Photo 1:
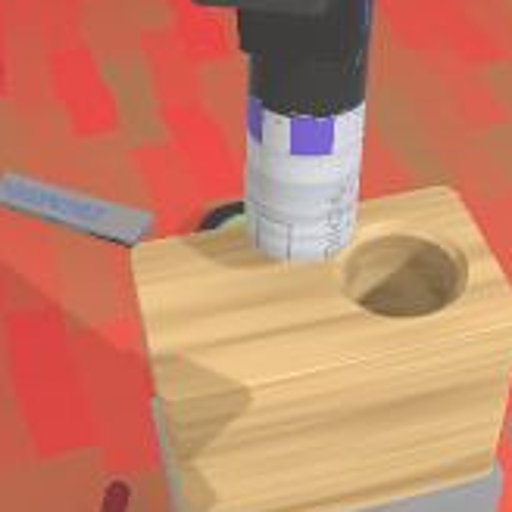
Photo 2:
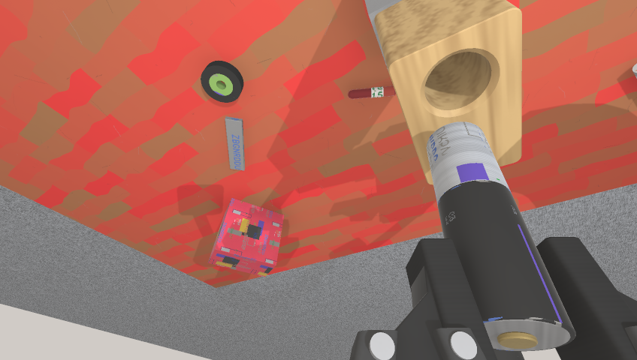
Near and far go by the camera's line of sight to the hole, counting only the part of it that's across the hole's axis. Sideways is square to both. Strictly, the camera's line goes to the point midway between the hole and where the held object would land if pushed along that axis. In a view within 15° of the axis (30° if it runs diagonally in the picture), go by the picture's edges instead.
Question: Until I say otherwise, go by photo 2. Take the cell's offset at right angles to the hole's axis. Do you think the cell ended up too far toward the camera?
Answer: No

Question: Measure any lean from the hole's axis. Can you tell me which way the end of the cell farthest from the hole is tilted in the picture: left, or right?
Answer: Left

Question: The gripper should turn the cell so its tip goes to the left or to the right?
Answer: So the tip goes to the left.

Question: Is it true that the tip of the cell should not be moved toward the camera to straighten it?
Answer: No

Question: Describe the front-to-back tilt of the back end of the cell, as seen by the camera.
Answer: Leaning toward the camera

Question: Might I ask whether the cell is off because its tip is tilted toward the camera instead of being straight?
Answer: No

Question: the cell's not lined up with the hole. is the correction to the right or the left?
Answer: to the right

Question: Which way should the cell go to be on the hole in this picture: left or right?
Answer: right

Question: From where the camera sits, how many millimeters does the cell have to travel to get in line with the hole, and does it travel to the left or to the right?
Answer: 10.3 mm, to the right
